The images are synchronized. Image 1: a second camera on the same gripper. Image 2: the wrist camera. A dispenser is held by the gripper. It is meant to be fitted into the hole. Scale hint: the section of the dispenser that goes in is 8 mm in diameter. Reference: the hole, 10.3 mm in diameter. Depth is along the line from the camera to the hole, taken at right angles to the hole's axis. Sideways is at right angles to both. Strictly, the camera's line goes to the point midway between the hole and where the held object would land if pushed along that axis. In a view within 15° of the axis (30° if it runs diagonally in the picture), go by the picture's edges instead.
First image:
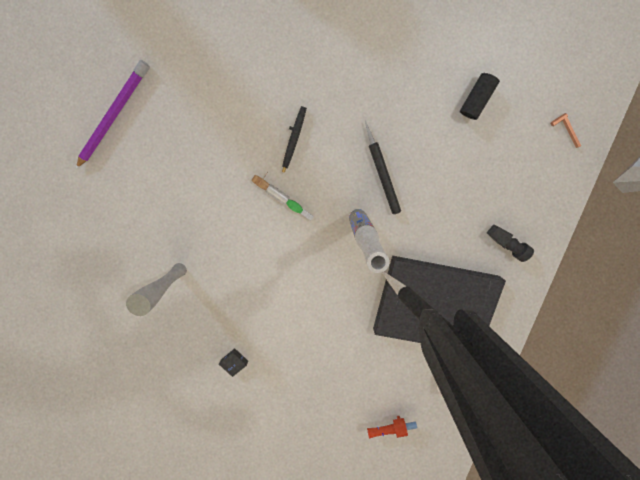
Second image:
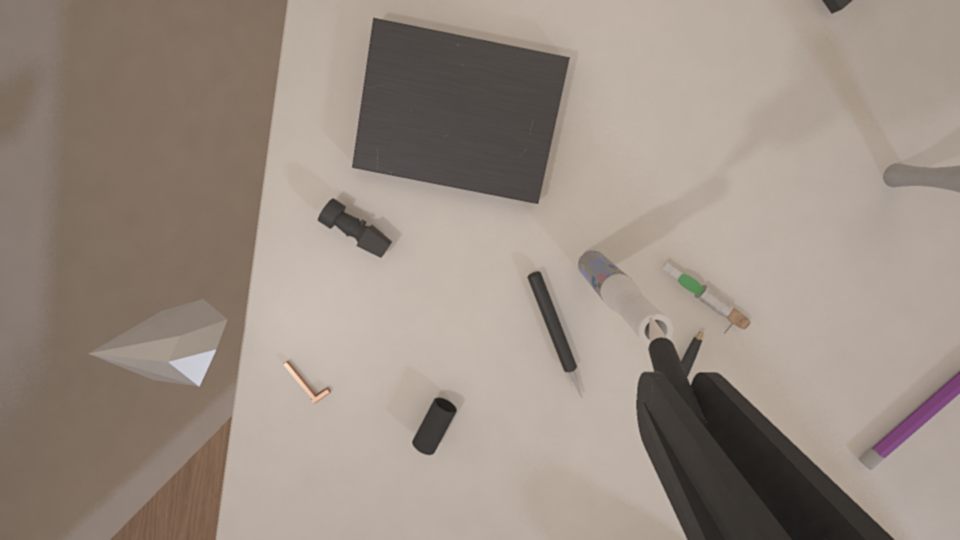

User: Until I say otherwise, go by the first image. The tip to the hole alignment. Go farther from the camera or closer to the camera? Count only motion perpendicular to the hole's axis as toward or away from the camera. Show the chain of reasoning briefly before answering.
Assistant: The first image: tip at (383, 272), hole at (378, 262)
The second image: tip at (651, 318), hole at (656, 330)
Let g be the gap along the axis, d the offset away from the first image's camera, and s the offset to the right in the first image
s ≈ 0.3 mm
In the first image it looks 7.6 mm out along the axis: 0.37 g + 0.93 d = 7.6
In the second image it looks -5.2 mm out along the axis: 0.43 g - 0.85 d - 0.29 s = -5.2
Solving: g = 2.4 mm, d = 7.2 mm
Final answer: Closer

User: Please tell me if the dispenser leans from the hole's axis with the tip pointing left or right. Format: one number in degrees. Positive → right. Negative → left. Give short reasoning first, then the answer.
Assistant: Tip at (383, 272)
50 mm back along its center line: (415, 303)
If it were straight, that would be at (398, 305)
The difference has a component of 16.4 px right
At about 1.85 px/mm, that's 16.4 / 1.85 = 8.9 mm
Its rear end leans asin(8.9 / 50) = 10° that way, so its tip points left
Final answer: -10
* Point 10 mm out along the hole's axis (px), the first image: (380, 267)
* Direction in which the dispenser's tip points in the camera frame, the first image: [-0.17, -0.25, 0.95]
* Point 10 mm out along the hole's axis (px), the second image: (663, 338)
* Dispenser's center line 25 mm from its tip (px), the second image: (657, 338)
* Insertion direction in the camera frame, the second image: [0.01, -0.20, 0.98]
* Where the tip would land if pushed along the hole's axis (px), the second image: (649, 316)
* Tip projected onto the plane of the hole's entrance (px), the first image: (382, 271)
